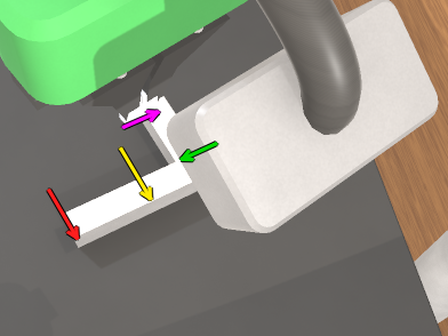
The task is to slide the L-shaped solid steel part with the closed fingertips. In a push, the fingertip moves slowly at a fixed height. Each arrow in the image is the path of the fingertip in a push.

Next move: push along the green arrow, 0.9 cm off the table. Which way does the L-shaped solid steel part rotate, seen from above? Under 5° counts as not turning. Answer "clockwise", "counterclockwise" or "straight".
straight
